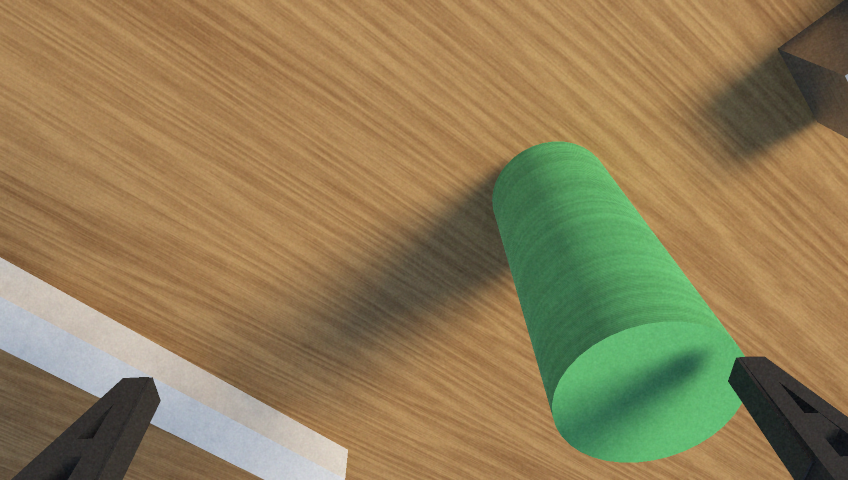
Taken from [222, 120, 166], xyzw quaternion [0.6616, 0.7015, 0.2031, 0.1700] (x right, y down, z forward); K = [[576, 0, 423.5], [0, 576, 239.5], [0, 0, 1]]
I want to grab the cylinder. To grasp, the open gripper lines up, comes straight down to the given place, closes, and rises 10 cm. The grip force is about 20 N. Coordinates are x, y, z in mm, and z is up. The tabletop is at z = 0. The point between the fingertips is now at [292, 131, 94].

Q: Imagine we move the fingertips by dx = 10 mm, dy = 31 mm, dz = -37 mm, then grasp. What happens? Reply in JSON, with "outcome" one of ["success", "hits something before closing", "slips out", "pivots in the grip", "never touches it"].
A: {"outcome": "success"}

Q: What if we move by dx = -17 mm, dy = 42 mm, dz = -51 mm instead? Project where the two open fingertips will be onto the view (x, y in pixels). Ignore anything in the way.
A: [408, 181] and [822, 169]

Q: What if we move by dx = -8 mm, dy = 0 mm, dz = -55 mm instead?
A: [234, 201] and [632, 189]
